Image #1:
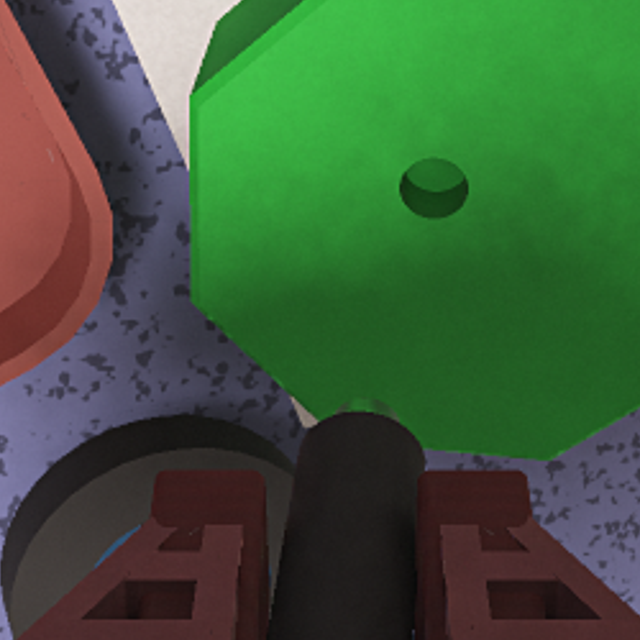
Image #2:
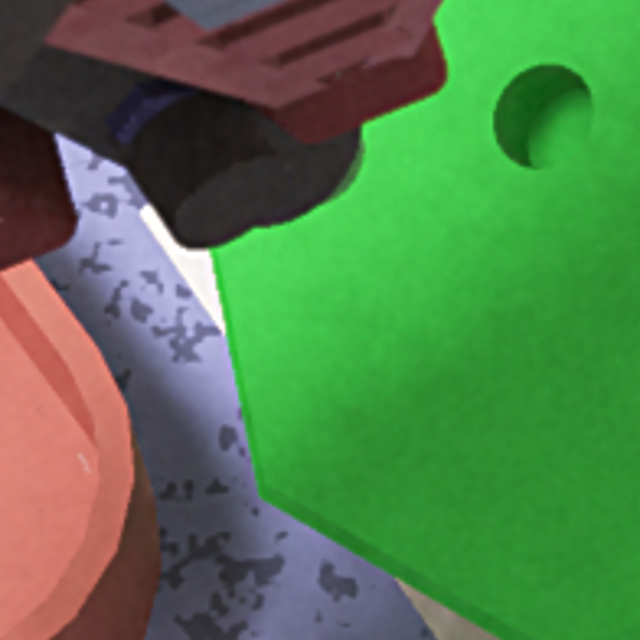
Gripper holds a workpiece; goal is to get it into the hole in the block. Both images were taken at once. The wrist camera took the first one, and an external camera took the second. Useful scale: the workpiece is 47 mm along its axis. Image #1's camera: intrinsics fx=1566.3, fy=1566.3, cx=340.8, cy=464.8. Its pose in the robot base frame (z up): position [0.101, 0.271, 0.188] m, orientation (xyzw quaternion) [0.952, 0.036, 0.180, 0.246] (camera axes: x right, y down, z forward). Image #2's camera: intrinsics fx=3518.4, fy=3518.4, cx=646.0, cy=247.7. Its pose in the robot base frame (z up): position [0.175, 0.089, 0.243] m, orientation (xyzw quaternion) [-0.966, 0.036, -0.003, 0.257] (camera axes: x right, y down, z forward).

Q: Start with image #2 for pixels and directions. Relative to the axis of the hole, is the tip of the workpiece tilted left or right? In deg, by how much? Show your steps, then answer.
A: Tip at [316, 154]
10 mm back along its center line: [240, 110]
If it were straight, that would be at [240, 110]
The difference has a component of 0.0 px right
At about 15.15 px/mm, that's 0.0 / 15.15 = 0.0 mm
Its tail end leans asin(0.0 / 10) = 0° that way
Answer: 0°
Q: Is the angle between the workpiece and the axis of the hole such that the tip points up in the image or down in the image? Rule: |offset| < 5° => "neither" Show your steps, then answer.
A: Tip at [316, 154]
10 mm back along its center line: [240, 110]
If it were straight, that would be at [240, 110]
The difference has a component of 0.1 px up in the image
At about 16.18 px/mm, that's 0.1 / 16.18 = 0.0 mm
Its tail end leans asin(0.0 / 10) = 0° that way
Answer: neither
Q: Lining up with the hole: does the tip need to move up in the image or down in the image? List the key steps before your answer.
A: Tip at [316, 154], hole at [543, 116]
Gap along the axis ≈ 30.8 mm
Pushed straight in, it lands at [515, 271]
Its miss has a component of 152.2 px down in the image
Scale that way ≈ 13.78 px/mm
Offset = 152.2 / 13.78 = 11.0 mm
Answer: Up
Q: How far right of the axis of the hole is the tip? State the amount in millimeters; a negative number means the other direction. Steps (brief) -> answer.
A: Tip at [316, 154], hole at [543, 116]
Gap along the axis ≈ 30.8 mm
Pushed straight in, it lands at [515, 271]
Its miss has a component of 26.0 px left
Scale that way ≈ 13.23 px/mm
Offset = 26.0 / 13.23 = 2.0 mm
Answer: -2.0
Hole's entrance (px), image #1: [433, 188]
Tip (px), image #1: [366, 423]
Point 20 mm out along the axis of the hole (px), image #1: [425, 285]
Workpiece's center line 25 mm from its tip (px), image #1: [345, 594]
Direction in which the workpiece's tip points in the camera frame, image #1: [0.09, -0.63, 0.77]
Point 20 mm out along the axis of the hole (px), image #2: [422, 32]
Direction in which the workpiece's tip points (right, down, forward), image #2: [0.37, 0.24, 0.90]
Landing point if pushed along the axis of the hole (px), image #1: [385, 262]
